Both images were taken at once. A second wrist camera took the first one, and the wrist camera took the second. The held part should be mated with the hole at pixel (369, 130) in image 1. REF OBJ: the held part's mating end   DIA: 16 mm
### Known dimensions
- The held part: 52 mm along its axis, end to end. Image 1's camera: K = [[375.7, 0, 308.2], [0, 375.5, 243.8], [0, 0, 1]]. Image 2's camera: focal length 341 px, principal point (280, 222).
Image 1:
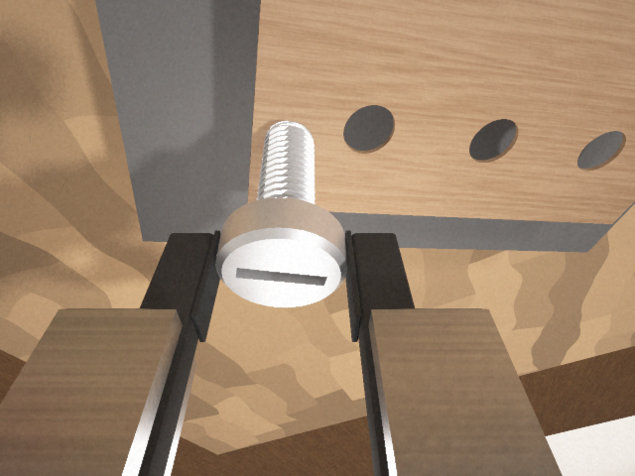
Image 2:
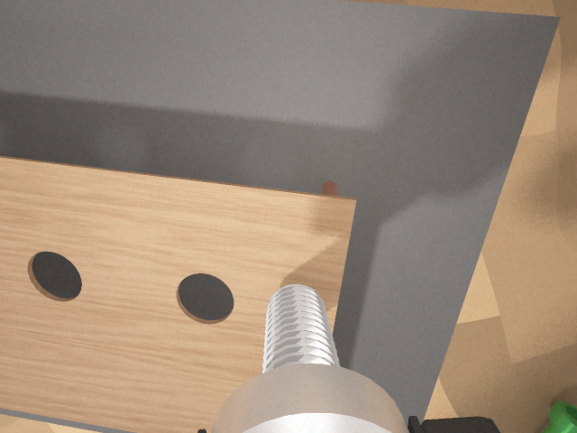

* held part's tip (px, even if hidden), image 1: (289, 141)
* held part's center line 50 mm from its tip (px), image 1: (282, 268)
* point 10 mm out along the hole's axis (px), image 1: (376, 146)
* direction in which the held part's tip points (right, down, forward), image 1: [0.00, -0.77, 0.64]
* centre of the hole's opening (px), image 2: (204, 299)
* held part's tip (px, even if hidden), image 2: (295, 308)
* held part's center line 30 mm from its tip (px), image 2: (303, 389)
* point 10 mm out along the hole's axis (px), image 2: (192, 320)
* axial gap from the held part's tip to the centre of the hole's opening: 4.0 mm
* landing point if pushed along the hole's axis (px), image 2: (296, 300)
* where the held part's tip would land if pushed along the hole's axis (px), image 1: (288, 135)

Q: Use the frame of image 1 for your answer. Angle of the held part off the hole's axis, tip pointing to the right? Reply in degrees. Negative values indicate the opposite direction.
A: 9

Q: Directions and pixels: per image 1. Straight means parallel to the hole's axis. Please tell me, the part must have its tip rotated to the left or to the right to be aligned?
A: To the left.

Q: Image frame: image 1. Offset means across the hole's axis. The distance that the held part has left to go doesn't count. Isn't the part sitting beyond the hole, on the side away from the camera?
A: No

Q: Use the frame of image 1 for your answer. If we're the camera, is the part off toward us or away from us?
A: toward us

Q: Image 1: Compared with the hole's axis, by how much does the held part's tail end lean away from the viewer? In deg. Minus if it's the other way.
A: 2

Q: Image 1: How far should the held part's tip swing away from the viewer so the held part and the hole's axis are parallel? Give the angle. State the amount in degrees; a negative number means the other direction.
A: 2

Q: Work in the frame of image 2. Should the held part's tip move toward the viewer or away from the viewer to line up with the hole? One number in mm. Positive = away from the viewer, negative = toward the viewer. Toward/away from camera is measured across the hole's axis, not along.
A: 10.2
